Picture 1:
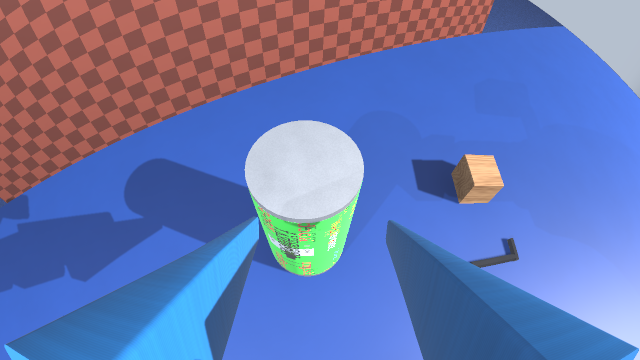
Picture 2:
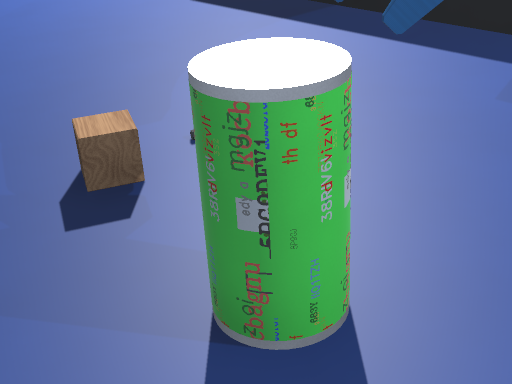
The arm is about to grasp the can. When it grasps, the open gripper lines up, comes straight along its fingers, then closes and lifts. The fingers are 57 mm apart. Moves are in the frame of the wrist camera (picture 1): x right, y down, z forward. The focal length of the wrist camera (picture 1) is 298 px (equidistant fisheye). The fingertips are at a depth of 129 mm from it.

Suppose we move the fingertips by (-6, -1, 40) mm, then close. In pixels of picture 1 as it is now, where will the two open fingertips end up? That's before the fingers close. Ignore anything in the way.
(263, 215) and (361, 218)

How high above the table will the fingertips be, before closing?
101 mm

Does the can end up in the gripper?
No
